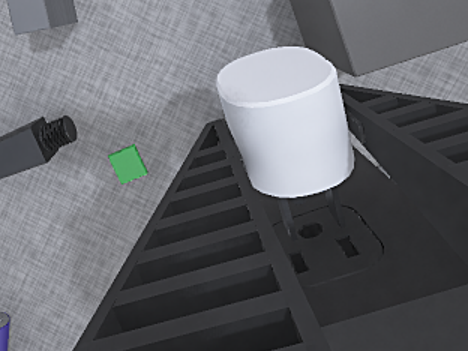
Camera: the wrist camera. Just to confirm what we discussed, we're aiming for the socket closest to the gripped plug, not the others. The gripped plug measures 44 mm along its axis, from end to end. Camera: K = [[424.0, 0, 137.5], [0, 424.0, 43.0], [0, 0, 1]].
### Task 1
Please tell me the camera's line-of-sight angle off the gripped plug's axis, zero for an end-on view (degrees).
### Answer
48
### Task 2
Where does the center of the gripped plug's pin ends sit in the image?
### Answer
(306, 213)
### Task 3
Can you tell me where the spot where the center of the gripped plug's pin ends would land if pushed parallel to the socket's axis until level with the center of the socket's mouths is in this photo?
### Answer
(312, 227)
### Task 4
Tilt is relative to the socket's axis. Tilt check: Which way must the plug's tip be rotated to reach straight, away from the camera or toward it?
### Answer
The tip must be rotated 12° toward the camera.
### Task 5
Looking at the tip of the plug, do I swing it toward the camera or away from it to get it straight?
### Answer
Toward
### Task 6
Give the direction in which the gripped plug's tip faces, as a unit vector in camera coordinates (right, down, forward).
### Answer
[0.32, 0.91, 0.27]
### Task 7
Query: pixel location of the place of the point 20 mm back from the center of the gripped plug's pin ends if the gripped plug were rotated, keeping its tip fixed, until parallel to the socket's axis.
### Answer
(279, 148)
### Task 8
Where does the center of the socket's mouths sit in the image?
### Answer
(316, 242)
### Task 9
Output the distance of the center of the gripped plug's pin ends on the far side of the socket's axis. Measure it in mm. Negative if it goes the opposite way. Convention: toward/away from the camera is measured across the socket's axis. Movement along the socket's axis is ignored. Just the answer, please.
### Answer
6.9
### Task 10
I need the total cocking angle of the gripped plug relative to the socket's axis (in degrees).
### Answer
14
